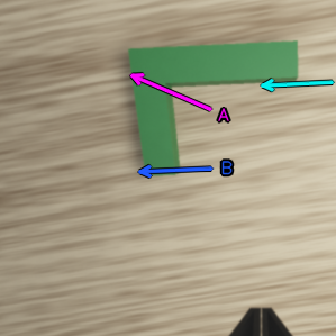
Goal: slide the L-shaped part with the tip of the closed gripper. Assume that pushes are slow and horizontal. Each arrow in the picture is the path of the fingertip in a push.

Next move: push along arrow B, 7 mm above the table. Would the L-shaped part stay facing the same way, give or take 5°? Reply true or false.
false
